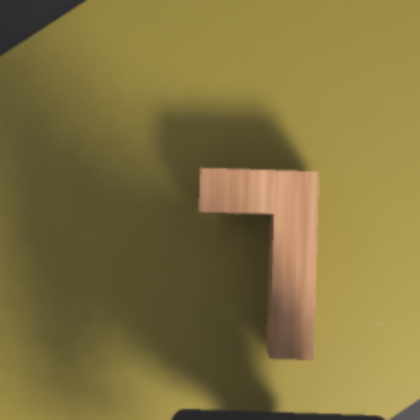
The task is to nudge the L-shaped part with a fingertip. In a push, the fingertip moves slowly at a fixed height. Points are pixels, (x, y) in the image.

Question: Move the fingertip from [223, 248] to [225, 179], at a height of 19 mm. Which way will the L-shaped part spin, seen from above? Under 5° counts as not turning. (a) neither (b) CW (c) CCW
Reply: b
